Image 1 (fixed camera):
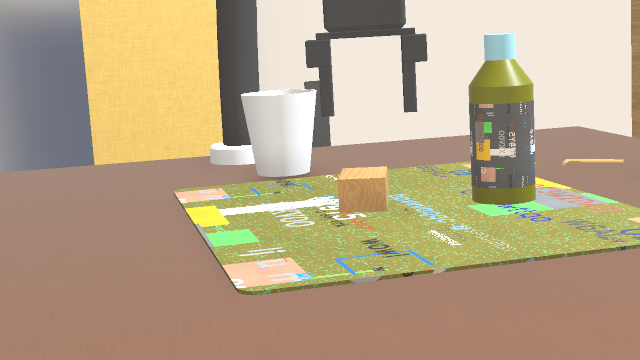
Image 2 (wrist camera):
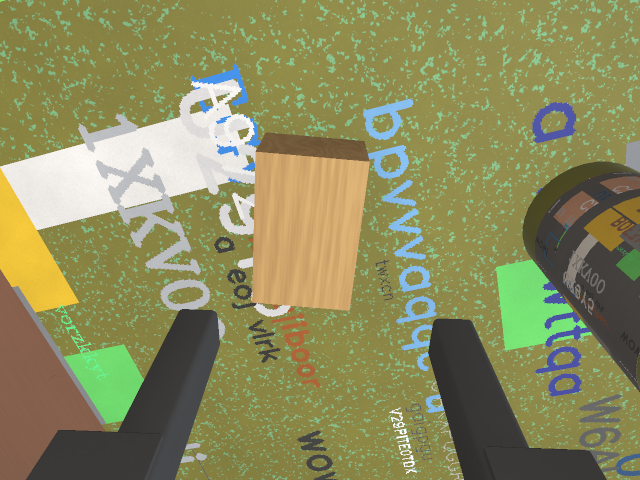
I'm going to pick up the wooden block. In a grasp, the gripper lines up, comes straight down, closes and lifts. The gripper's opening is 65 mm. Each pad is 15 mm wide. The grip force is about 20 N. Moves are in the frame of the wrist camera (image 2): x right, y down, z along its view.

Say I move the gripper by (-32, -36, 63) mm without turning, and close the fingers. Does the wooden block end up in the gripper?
No

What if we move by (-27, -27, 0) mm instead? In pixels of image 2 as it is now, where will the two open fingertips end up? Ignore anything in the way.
(131, 240) and (342, 247)

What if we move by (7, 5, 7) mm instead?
(244, 341) and (446, 349)

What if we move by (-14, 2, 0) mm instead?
(173, 337) and (385, 345)
